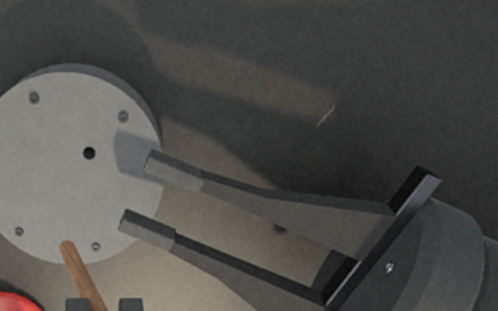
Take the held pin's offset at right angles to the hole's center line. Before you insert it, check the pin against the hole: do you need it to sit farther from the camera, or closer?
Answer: Closer

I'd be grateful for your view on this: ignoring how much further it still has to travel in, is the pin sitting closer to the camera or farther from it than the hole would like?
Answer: farther

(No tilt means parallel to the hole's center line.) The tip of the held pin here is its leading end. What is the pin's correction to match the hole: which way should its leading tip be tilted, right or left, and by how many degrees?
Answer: Right, 18 degrees

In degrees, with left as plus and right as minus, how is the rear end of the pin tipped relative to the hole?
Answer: -18°

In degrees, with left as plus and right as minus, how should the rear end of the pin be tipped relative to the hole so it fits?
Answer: +18°
